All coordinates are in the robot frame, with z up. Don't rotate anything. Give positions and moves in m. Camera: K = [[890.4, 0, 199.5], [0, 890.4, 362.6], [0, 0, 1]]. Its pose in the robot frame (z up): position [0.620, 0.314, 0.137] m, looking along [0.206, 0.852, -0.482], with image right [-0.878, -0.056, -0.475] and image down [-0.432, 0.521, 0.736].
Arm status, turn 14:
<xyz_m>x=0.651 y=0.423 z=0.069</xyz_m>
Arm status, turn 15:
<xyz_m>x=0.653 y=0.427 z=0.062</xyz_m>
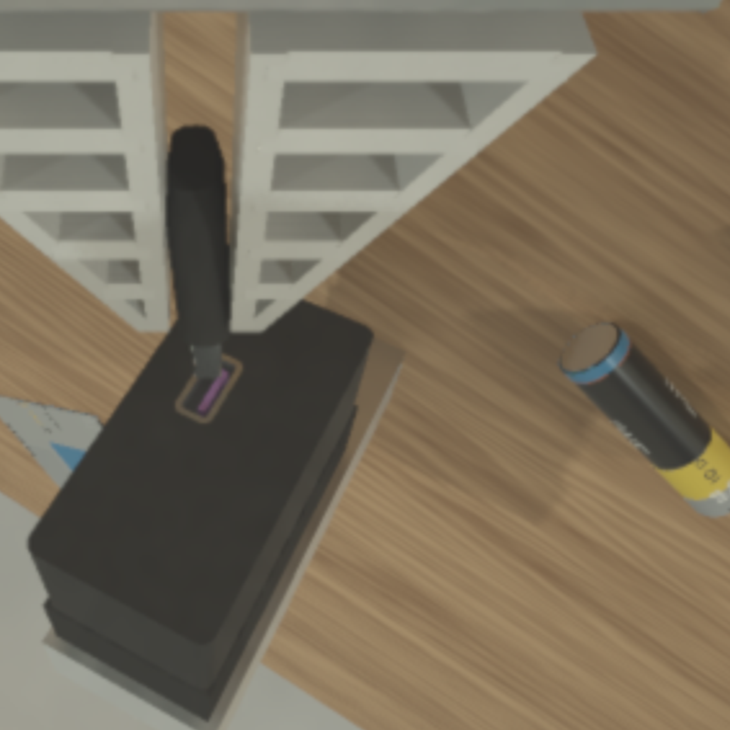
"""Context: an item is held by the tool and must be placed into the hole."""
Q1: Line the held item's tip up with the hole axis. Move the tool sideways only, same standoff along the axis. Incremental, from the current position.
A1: x=0.000 y=0.000 z=0.000
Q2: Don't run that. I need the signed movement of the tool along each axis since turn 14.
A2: x=0.002 y=0.004 z=-0.007
